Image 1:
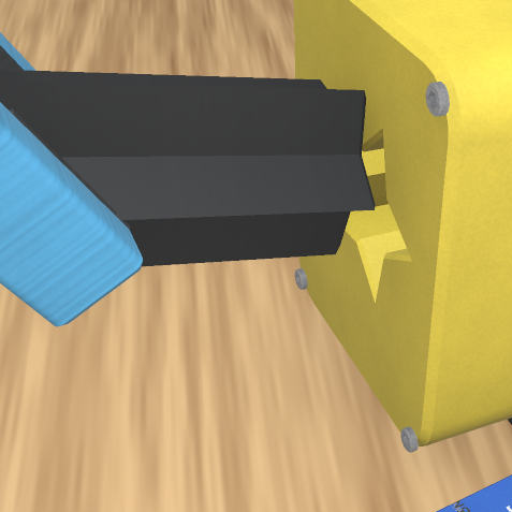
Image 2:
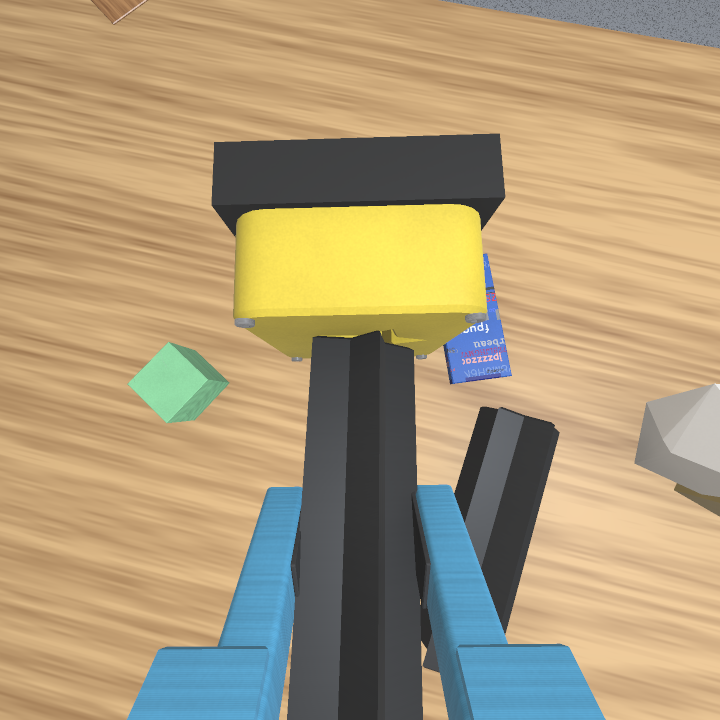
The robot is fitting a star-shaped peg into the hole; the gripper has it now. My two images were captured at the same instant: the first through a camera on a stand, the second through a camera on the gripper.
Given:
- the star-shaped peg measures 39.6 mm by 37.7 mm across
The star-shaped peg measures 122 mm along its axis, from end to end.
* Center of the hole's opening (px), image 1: (364, 205)
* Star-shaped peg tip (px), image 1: (343, 163)
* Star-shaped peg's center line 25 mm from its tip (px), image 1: (232, 164)
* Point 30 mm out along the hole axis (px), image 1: (236, 231)
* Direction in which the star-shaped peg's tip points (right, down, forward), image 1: [0.88, -0.09, 0.46]
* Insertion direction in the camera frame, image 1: [0.88, -0.24, 0.40]
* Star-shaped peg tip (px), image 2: (360, 346)
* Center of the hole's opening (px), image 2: (369, 341)
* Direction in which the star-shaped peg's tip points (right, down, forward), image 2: [0.03, -0.96, 0.28]
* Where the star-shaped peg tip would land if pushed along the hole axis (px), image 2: (359, 337)
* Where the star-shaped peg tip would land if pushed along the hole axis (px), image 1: (358, 160)

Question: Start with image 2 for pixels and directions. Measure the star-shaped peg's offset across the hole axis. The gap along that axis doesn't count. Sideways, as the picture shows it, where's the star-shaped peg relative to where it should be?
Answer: Too far left

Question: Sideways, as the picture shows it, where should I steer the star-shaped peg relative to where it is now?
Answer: Further right

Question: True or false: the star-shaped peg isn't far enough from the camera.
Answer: True

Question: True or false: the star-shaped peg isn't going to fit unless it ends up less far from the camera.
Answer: False

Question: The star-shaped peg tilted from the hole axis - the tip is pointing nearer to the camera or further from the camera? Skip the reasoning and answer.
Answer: Further

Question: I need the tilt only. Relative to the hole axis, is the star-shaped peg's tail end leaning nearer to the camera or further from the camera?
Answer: Nearer

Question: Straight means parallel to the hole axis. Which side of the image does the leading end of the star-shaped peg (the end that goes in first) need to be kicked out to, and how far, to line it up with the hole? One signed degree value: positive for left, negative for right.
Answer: 2°

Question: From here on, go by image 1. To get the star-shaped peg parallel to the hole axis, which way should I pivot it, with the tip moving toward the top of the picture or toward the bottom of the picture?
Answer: Up

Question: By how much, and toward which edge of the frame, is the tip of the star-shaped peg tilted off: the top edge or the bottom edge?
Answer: 9° toward the bottom edge
